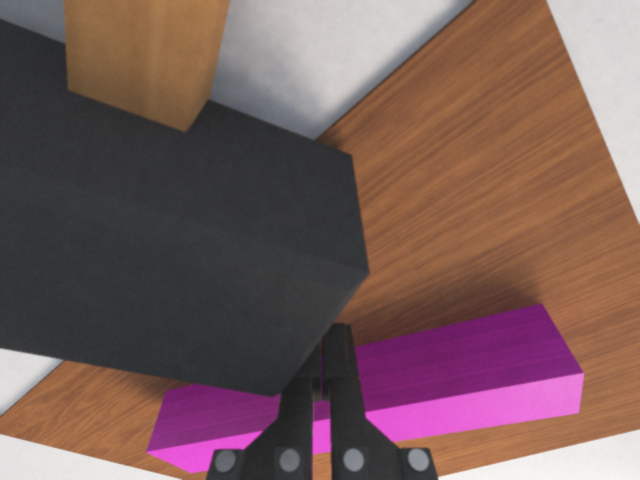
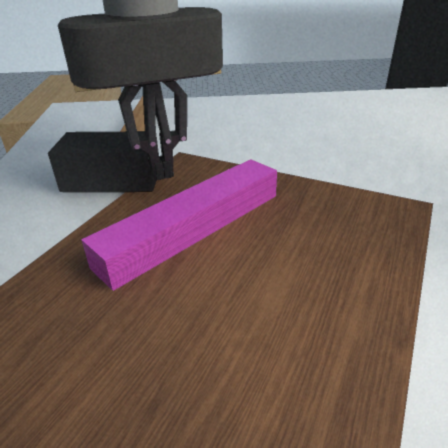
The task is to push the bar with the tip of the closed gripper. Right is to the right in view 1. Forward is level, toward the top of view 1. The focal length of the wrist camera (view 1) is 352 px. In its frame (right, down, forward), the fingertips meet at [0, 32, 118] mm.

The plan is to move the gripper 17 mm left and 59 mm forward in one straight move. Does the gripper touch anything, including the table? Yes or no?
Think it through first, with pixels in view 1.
Path of the gripper's tip: [320, 336] to [245, 186]
Height above the table: 24 mm to 24 mm
After 3 mm, a finger hits the mallet at [281, 391].
Answer: Yes

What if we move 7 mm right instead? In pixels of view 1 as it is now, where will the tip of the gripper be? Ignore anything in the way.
[340, 336]

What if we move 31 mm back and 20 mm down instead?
[320, 337]
